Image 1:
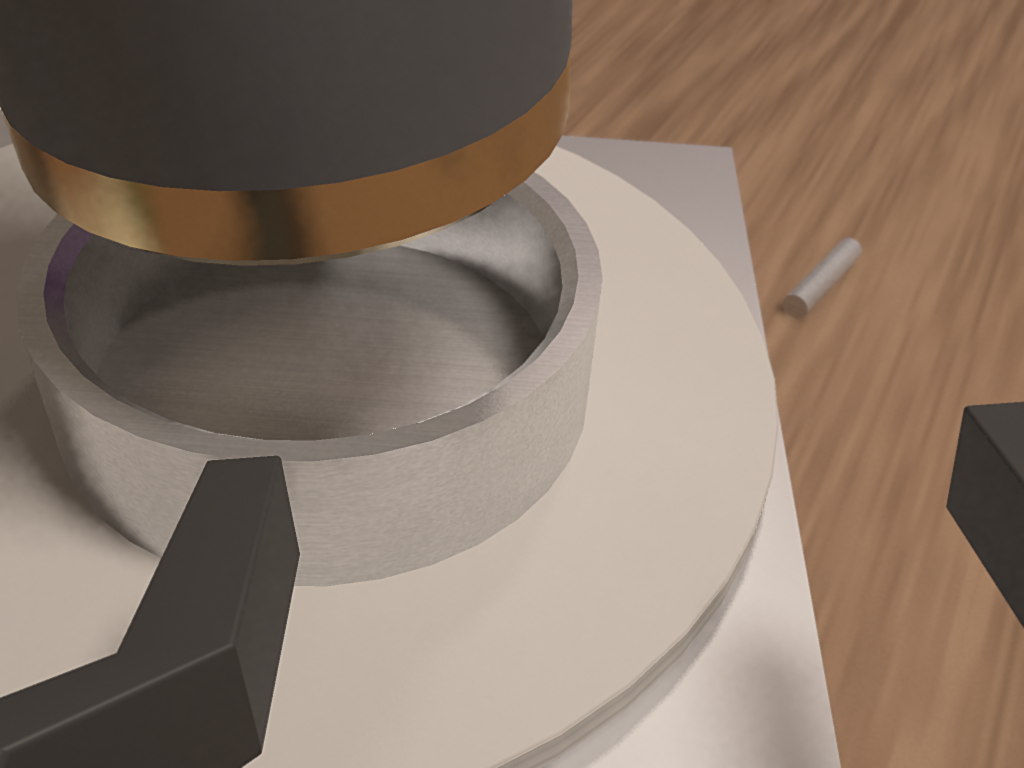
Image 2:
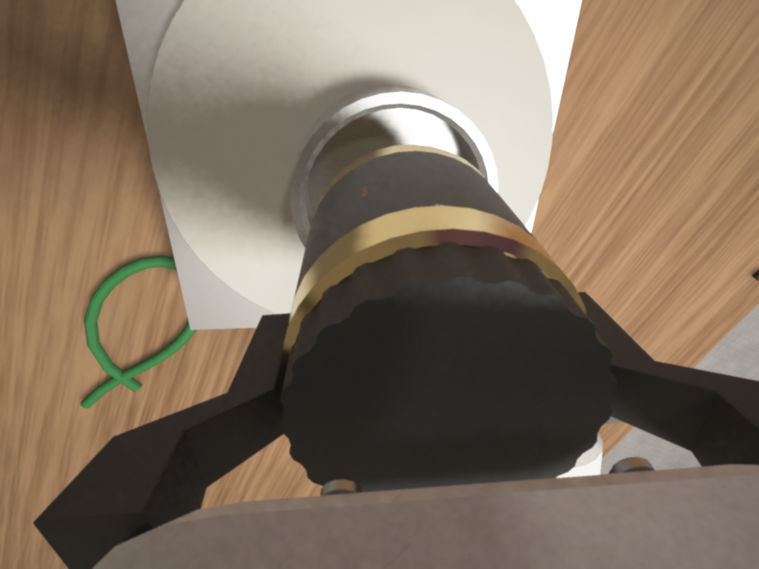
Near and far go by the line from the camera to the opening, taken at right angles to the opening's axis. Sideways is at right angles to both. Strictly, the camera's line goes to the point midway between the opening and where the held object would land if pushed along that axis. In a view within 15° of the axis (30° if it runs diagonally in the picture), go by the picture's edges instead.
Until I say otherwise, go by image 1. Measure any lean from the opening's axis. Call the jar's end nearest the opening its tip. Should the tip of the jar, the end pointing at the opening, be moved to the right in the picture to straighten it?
No
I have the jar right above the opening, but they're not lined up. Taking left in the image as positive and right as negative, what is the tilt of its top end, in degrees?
3°
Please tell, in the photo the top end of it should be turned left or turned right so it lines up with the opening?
right
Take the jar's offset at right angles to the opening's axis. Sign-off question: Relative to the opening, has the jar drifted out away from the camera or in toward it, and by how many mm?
In toward the camera, 4.0 mm
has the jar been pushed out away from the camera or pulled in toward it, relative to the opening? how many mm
pulled in toward the camera, 4.0 mm
